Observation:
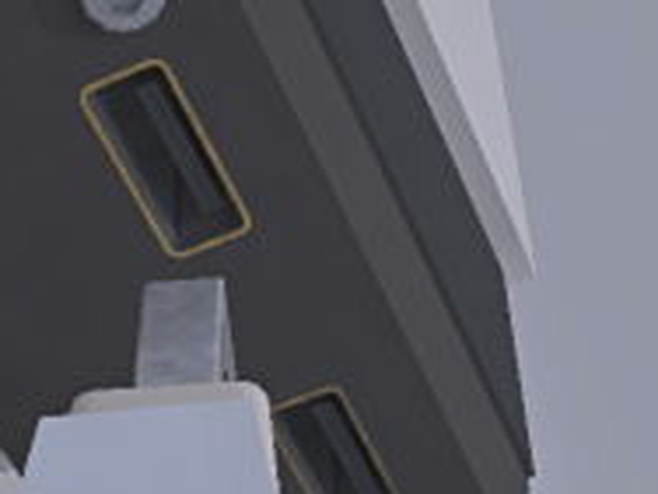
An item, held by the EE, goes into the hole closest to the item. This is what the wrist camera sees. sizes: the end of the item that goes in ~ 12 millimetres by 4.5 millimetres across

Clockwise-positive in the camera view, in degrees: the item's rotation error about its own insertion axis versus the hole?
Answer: 19°
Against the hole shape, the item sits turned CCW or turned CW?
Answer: CW
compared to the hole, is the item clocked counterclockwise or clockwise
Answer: clockwise
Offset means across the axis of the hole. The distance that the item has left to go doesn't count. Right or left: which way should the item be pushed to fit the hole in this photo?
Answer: It should be pushed to the left.
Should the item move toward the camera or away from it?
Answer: toward
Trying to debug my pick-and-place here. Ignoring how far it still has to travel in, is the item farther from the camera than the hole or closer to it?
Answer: Farther
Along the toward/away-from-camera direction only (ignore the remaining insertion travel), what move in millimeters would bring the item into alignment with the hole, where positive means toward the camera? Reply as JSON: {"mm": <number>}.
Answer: {"mm": 3.7}
